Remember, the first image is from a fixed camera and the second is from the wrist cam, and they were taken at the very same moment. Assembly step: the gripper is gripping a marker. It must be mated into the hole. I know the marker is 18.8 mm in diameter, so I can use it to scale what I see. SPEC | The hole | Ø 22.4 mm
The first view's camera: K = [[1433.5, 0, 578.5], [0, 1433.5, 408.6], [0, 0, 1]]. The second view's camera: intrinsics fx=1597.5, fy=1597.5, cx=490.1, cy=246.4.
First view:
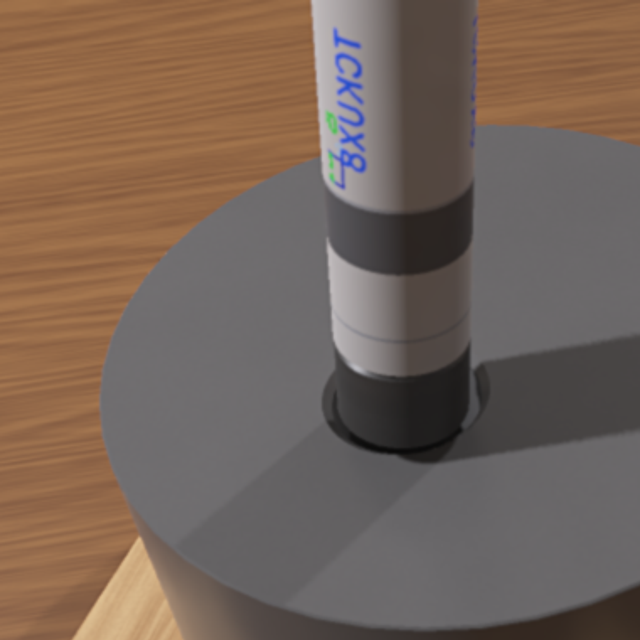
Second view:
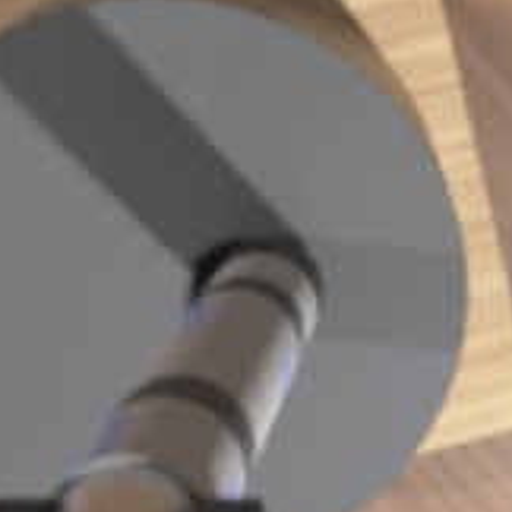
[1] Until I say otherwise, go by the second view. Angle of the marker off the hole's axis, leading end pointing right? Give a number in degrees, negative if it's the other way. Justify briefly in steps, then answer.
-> Leading end at [272, 287]
50 mm back along its center line: [227, 365]
If it were straight, that would be at [263, 385]
The difference has a component of 37.8 px left
At about 6.75 px/mm, that's 37.8 / 6.75 = 5.6 mm
Its rear end leans asin(5.6 / 50) = 6° that way, so its leading end points right
Answer: 6

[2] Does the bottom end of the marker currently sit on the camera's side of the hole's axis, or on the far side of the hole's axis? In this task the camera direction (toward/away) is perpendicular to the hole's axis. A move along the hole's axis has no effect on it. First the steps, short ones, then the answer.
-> The second view: leading end at [272, 287], hole at [248, 300]
The first view: leading end at [404, 407], hole at [406, 392]
Let g be the gap along the axis, d the offset away from the second view's camera, and s the offset to the right in the second view
s ≈ 4.0 mm
In the second view it looks -2.9 mm out along the axis: 0.3 g + 0.95 d - 0.02 s = -2.9
In the first view it looks -2.0 mm out along the axis: 0.71 g + 0.54 d - 0.45 s = -2.0
Solving: g = 2.6 mm, d = -3.8 mm
Answer: camera's side

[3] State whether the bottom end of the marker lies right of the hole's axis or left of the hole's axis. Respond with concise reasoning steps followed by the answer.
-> Leading end at [272, 287], hole at [248, 300]
Gap along the axis ≈ 2.7 mm
Pushed straight in, it lands at [272, 283]
Its miss has a component of 22.5 px right
Scale that way ≈ 5.56 px/mm
Offset = 22.5 / 5.56 = 4.0 mm
Answer: right

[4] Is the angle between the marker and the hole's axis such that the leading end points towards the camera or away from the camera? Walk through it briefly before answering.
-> Leading end at [272, 287]
50 mm back along its center line: [227, 365]
If it were straight, that would be at [263, 385]
The difference has a component of 15.6 px towards the camera
At about 6.3 px/mm, that's 15.6 / 6.3 = 2.5 mm
Its rear end leans asin(2.5 / 50) = 3° that way, so its leading end points away from the camera
Answer: away

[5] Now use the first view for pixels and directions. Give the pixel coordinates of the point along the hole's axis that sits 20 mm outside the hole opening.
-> [387, 291]

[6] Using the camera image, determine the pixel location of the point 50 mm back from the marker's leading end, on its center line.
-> [397, 102]

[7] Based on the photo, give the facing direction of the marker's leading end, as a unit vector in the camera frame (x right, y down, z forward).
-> [-0.07, 0.73, 0.68]

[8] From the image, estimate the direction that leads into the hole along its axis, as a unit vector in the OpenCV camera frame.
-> [0.04, 0.69, 0.72]

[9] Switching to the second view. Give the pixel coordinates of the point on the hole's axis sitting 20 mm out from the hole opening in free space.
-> [243, 336]

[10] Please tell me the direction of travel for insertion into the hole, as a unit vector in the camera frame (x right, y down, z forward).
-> [-0.10, -0.27, 0.96]

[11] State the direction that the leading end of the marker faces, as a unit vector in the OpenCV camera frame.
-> [0.00, -0.21, 0.98]

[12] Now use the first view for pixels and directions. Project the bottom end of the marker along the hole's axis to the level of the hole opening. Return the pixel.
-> [406, 420]

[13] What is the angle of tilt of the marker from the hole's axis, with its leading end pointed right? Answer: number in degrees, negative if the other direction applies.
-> -7

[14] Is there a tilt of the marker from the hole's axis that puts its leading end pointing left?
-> yes
